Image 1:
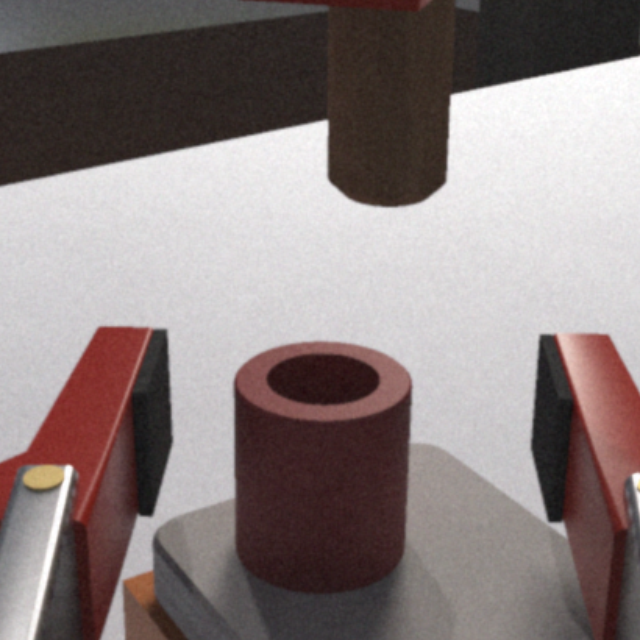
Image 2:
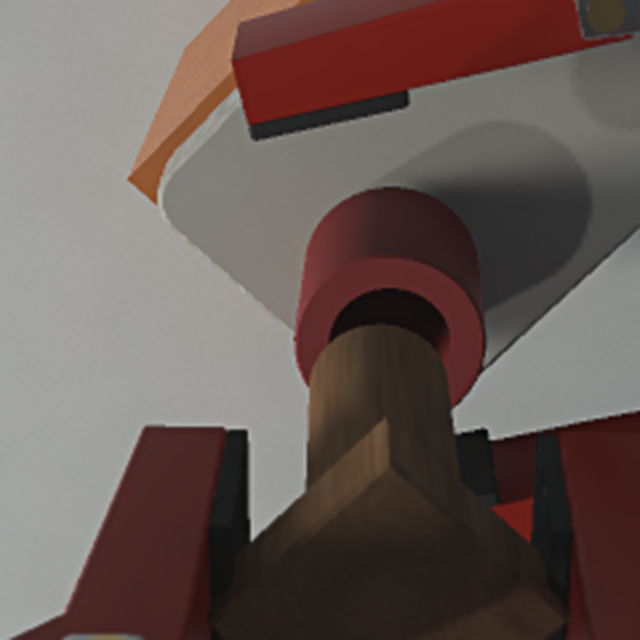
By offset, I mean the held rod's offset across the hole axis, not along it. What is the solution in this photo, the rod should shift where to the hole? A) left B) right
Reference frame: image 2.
B
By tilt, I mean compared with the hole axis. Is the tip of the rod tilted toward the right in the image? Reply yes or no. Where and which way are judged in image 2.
no
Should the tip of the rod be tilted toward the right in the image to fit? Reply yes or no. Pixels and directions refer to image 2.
yes
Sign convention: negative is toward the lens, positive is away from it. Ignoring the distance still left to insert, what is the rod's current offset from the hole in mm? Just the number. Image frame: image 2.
-7.7
